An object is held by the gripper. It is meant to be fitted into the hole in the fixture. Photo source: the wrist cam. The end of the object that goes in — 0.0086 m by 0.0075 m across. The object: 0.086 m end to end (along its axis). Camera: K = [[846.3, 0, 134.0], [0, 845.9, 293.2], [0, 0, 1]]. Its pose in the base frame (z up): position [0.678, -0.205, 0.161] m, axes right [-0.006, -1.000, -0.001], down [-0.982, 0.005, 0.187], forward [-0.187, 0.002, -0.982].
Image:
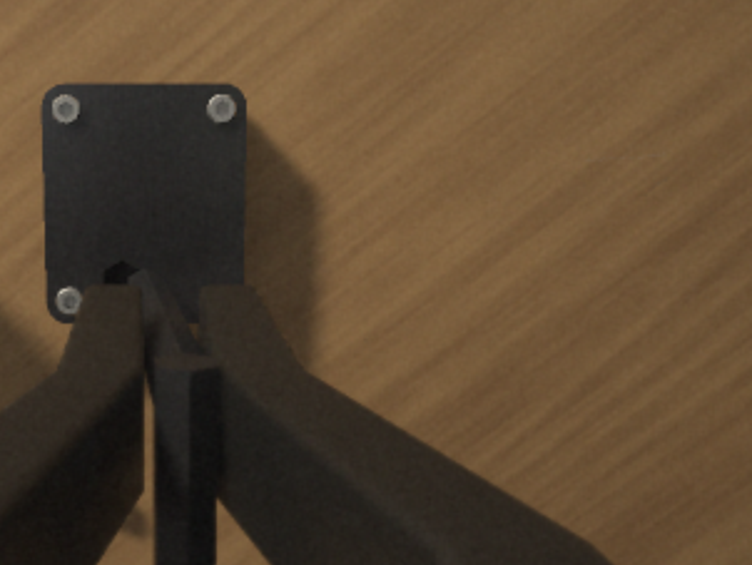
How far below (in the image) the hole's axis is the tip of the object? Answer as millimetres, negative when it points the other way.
-0.1

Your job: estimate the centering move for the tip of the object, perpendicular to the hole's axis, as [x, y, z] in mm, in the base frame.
[-0.1, 5.0, 0.0]

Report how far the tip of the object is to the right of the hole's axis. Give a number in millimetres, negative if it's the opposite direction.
5.0

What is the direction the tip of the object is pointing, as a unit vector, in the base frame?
[-0.02, 0.05, -1.00]

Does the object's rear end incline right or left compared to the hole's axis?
right

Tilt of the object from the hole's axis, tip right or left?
left

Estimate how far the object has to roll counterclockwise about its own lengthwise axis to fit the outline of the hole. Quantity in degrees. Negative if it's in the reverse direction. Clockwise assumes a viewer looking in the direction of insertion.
0

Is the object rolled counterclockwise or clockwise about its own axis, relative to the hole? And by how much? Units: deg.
0 degrees

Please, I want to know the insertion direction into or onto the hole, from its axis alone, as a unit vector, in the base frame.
[0.00, 0.00, -1.00]
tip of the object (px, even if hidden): x=145, y=286
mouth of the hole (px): x=122, y=281
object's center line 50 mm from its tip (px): x=164, y=338
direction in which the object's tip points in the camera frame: [-0.05, -0.17, 0.98]
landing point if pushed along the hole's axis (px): x=144, y=280
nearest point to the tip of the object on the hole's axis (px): x=121, y=287
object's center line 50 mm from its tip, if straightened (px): x=148, y=343
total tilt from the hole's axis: 3 degrees
